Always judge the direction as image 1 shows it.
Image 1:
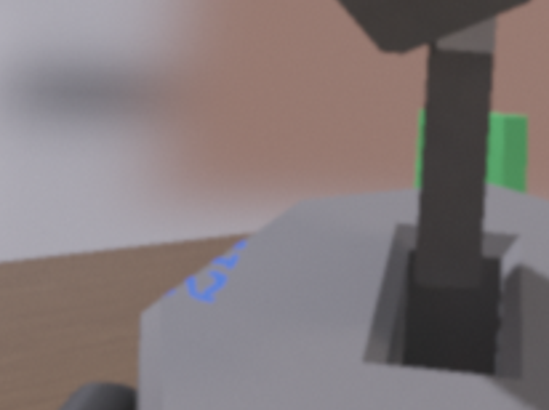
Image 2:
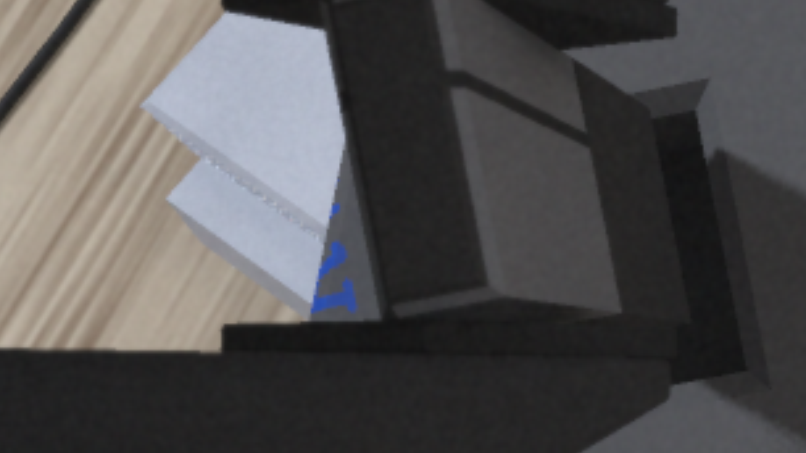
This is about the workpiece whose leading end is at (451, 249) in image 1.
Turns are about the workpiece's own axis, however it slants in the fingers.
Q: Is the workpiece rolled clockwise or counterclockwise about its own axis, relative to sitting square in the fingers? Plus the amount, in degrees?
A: Counterclockwise, 11 degrees

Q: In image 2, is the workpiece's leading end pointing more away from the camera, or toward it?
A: Away

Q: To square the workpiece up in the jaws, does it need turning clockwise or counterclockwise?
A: Clockwise
